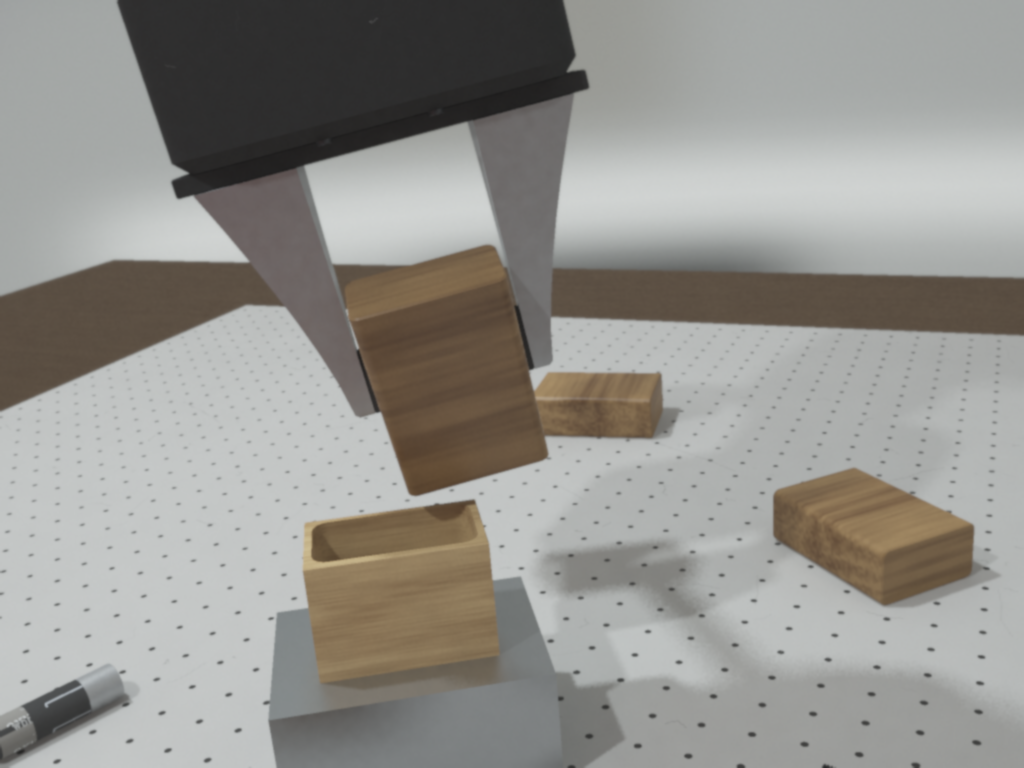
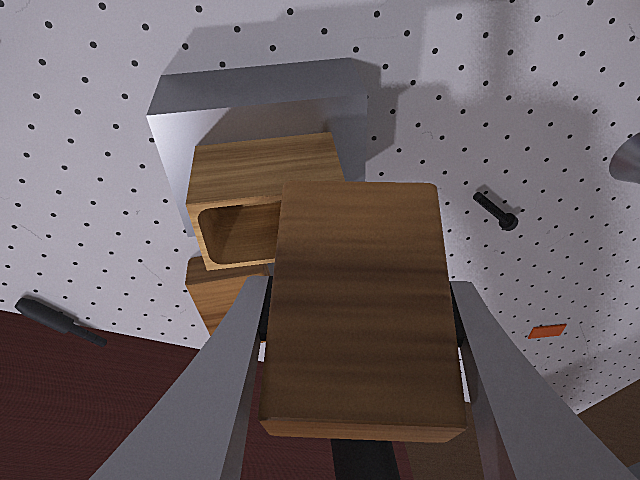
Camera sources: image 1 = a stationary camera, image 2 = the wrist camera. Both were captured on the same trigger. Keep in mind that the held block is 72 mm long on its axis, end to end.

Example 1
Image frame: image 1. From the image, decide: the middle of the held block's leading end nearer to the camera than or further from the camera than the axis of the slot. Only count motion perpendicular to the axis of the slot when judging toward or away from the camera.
further
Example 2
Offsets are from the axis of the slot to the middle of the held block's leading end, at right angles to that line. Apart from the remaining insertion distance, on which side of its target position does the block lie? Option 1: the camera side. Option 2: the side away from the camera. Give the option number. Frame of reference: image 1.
2
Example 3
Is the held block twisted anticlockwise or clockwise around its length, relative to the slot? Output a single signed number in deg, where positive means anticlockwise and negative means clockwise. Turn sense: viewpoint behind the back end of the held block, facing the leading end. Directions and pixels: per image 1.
-0.8
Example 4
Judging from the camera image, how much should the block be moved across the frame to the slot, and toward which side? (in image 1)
29.9 mm toward the left
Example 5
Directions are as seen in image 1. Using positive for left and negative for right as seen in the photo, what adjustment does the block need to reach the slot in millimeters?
+29.9 mm
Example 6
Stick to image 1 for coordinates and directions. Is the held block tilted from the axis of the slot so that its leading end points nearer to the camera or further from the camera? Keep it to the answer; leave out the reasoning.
further
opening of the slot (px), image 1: [393, 532]
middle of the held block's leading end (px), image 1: [474, 457]
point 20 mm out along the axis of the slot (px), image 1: [386, 476]
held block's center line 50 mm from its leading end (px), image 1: [440, 338]
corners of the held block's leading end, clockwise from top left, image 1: [403, 455], [534, 418], [549, 459], [411, 498]
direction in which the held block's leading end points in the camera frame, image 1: [0.20, 0.80, 0.57]
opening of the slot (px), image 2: [272, 231]
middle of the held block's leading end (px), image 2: [357, 204]
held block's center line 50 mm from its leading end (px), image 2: [358, 347]
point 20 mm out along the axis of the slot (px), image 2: [275, 268]
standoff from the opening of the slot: 14.2 mm
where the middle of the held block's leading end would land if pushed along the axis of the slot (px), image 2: [350, 180]
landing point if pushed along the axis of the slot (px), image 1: [478, 494]
